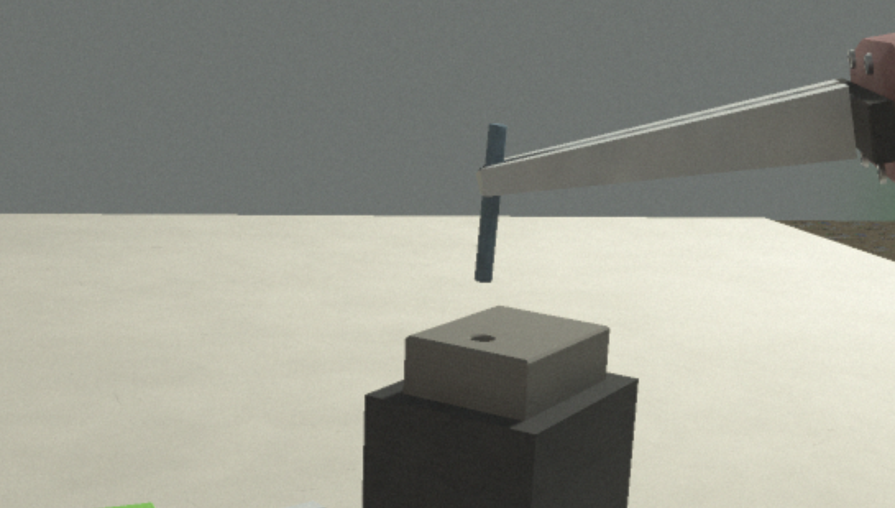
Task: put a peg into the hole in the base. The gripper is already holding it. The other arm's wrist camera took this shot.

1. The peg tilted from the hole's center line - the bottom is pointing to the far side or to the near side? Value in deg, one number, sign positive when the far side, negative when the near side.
0

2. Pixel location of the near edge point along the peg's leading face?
[482, 283]

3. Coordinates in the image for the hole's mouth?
[482, 338]

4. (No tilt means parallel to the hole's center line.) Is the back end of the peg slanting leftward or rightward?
It slants rightward.

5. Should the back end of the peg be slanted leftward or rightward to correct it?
It should be slanted leftward.

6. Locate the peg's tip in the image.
[483, 281]

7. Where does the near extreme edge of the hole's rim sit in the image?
[481, 341]

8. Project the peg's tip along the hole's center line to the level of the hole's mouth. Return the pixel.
[480, 340]

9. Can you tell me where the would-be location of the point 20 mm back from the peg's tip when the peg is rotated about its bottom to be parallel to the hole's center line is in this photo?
[486, 206]

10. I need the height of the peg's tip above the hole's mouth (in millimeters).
16.3

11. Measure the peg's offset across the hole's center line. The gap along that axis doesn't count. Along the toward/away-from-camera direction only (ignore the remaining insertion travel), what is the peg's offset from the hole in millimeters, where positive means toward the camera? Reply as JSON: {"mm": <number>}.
{"mm": 2.7}

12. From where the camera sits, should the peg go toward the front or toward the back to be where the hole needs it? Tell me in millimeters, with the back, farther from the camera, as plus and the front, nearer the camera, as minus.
+2.7 mm

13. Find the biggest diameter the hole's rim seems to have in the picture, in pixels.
24

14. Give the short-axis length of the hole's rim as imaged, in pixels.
6

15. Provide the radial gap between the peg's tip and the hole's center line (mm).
2.7
